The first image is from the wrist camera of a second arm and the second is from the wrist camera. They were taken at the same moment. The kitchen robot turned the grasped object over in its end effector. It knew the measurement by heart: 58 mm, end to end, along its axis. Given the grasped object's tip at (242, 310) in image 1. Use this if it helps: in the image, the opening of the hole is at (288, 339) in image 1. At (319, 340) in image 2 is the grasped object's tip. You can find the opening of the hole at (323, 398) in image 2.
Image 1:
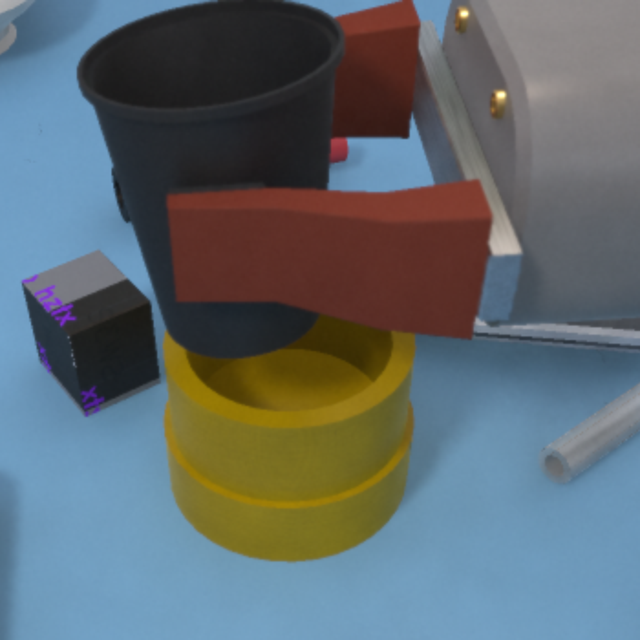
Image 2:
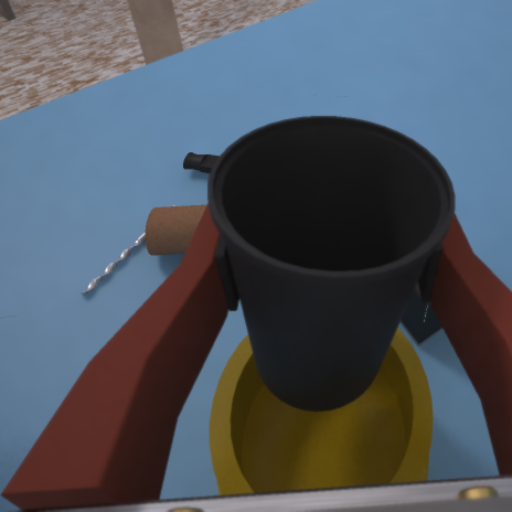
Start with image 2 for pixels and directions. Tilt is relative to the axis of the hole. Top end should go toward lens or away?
toward
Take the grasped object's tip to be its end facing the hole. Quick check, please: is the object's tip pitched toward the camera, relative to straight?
Yes
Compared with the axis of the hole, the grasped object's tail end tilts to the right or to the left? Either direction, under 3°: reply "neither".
Right
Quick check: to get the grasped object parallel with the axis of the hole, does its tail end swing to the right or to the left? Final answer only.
Left
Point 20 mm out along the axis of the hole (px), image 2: (321, 362)
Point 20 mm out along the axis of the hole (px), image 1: (288, 268)
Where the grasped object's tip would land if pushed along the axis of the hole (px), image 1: (243, 345)
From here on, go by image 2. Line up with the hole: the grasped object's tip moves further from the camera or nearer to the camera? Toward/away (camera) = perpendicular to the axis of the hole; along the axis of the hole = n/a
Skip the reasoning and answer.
Nearer
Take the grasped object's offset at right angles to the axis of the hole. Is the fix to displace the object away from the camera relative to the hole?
No
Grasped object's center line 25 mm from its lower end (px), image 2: (325, 280)
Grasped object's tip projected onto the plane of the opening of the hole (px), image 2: (320, 357)
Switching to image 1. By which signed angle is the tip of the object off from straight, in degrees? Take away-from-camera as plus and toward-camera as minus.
-4°
